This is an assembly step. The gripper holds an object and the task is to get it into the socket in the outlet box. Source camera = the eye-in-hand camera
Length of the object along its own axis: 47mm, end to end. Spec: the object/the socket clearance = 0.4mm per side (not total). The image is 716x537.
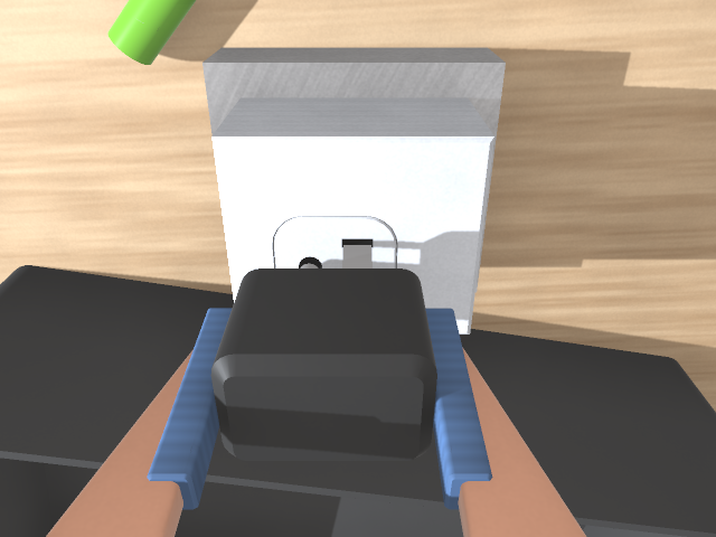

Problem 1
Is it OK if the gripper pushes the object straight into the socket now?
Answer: Yes. It's lined up and straight, so guide it straight in.

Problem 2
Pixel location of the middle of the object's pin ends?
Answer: (335, 271)

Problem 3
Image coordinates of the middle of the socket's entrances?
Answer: (335, 267)

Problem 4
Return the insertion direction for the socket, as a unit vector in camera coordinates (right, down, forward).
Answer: [0.00, -0.50, 0.86]

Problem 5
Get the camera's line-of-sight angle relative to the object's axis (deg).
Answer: 31°

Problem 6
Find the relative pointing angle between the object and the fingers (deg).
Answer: 3°

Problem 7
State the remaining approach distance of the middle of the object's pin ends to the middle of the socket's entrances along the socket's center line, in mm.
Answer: 2.3 mm

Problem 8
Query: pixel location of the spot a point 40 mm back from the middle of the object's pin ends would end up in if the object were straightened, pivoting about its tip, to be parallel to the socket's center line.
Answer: (326, 391)

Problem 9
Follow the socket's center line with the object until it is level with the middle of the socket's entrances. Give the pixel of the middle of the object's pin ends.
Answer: (335, 266)

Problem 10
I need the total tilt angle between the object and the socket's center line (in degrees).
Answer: 0°
